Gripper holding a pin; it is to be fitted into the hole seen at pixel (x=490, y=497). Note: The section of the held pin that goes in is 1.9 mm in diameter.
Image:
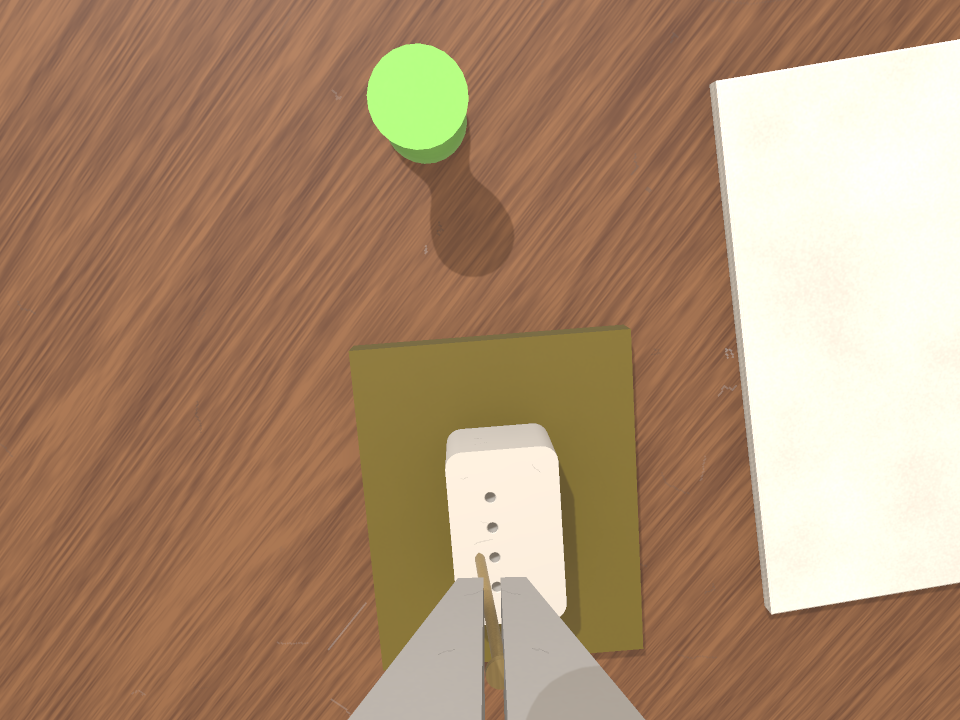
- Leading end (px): [478, 553]
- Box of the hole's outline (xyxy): [484, 492, 495, 502]
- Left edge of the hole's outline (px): [484, 498]
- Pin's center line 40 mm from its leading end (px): [499, 661]
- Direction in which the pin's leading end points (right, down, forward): [-0.07, -0.11, 0.99]
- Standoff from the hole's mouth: 2.65 cm
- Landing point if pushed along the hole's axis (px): [475, 501]
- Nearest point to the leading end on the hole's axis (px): [496, 548]

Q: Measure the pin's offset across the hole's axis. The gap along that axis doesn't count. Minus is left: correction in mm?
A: 3.3 mm

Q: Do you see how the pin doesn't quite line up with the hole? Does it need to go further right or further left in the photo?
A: It needs to go further right.

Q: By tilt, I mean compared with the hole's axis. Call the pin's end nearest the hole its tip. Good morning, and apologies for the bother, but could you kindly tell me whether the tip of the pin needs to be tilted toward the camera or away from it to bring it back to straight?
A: Toward

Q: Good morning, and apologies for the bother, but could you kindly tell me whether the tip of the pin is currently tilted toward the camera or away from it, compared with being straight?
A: Away

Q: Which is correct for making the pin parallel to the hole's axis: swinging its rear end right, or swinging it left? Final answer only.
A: Left

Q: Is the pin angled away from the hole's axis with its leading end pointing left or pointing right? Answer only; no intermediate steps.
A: Left
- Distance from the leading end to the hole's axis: 0.34 cm
